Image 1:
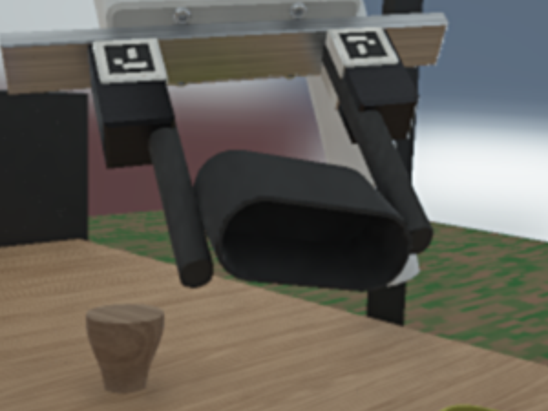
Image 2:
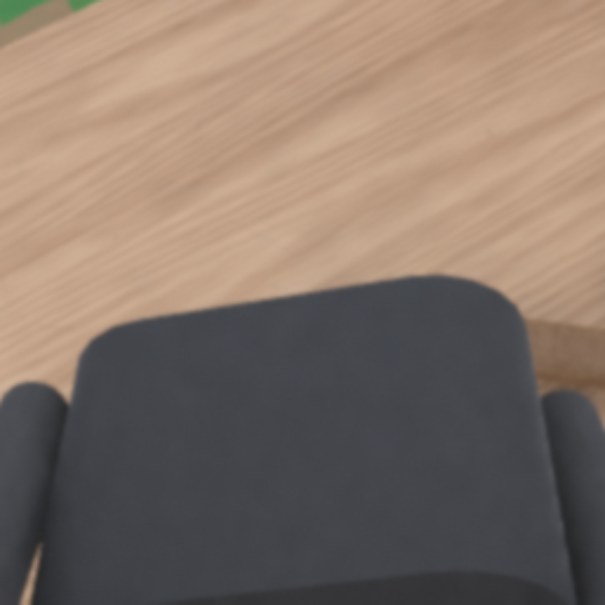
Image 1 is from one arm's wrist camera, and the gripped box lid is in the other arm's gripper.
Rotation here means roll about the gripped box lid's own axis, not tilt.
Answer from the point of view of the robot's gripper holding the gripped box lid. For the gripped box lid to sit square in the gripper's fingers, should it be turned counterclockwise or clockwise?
Clockwise

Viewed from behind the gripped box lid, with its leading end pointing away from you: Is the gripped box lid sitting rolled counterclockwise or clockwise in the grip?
Counterclockwise

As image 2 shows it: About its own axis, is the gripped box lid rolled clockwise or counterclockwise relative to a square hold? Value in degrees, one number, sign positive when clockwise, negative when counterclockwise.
-15

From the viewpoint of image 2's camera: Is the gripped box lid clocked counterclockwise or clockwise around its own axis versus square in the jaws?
Counterclockwise
